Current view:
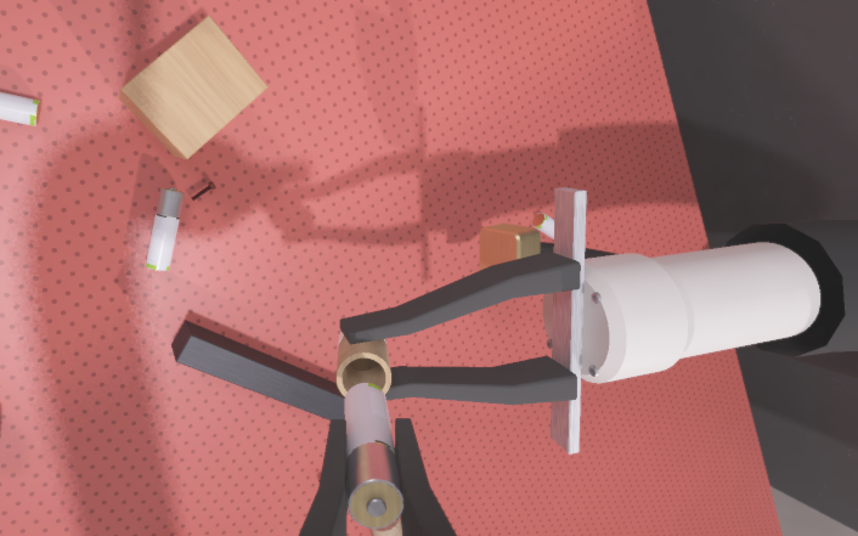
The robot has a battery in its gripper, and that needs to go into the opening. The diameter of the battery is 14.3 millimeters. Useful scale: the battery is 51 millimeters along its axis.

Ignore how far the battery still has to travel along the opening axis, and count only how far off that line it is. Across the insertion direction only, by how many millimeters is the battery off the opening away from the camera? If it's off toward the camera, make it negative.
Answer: -2.5 mm
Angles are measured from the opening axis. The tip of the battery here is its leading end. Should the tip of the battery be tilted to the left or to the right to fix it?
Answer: The tip should be tilted to the right.
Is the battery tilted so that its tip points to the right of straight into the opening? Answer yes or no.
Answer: no
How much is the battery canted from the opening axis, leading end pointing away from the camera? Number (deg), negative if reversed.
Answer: -1
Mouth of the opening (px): [363, 378]
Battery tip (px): [365, 401]
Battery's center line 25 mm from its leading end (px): [369, 445]
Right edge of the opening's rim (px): [386, 377]
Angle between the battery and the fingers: 6°
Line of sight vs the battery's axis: 30°
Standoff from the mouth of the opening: 21.6 mm
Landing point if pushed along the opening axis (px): [363, 372]
